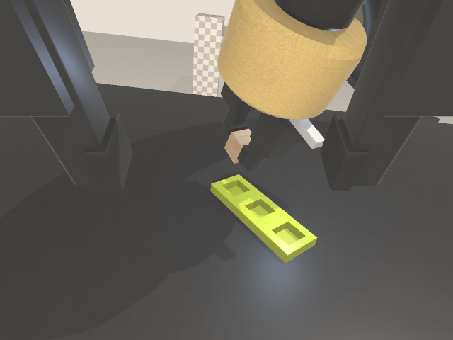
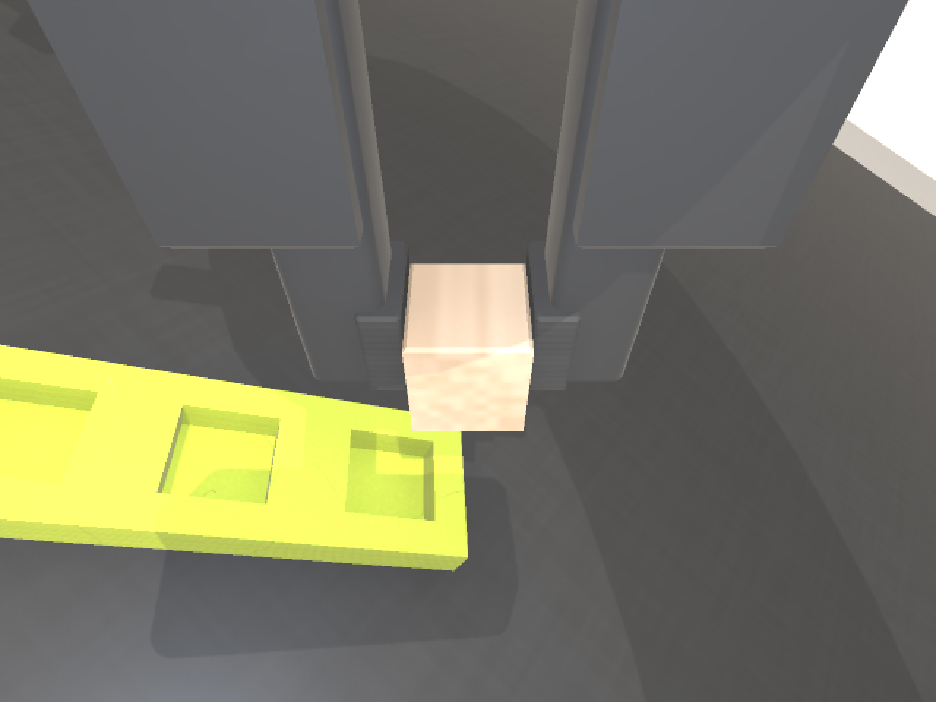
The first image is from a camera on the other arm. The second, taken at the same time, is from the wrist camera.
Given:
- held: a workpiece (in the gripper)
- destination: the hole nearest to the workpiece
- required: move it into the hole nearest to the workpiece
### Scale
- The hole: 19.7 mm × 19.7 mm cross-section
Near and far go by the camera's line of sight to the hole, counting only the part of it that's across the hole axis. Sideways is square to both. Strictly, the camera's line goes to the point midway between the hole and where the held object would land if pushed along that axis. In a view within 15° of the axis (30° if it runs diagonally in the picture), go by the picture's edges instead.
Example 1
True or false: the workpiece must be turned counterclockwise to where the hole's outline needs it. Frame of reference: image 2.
True
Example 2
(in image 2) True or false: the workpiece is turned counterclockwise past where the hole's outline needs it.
False
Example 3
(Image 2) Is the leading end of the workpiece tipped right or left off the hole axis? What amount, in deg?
19° right
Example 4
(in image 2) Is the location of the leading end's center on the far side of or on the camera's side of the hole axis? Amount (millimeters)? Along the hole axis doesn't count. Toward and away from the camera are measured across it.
2 mm to the far side
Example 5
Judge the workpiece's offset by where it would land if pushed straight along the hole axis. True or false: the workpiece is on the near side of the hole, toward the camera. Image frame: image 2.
False
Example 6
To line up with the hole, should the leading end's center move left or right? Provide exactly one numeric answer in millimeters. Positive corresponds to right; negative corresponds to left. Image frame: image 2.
-3
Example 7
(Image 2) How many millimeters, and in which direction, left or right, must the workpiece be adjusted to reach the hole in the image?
3 mm, left
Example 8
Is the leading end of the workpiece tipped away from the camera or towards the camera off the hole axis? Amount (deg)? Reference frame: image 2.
10° away
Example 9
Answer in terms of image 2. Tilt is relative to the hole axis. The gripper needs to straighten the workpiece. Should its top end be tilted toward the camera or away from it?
away
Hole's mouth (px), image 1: (236, 187)
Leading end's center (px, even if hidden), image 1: (237, 153)
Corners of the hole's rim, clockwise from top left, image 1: (221, 185), (237, 179), (250, 189), (234, 196)
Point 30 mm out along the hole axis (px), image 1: (239, 161)
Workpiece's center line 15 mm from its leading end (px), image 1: (243, 143)
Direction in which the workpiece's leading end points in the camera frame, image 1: [-0.29, 0.59, 0.75]
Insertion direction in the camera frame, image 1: [-0.09, 0.83, 0.55]
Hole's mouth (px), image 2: (392, 474)
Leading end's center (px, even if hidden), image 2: (467, 388)
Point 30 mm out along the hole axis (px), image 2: (437, 401)
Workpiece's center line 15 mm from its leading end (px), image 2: (467, 333)
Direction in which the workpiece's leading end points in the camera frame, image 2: [0.00, 0.64, 0.77]
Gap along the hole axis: 35 mm
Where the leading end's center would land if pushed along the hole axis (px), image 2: (409, 476)
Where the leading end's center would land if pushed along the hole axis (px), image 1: (233, 185)
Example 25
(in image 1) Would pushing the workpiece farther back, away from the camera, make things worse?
Yes
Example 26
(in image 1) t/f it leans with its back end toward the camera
true
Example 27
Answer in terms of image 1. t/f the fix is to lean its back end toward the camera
false
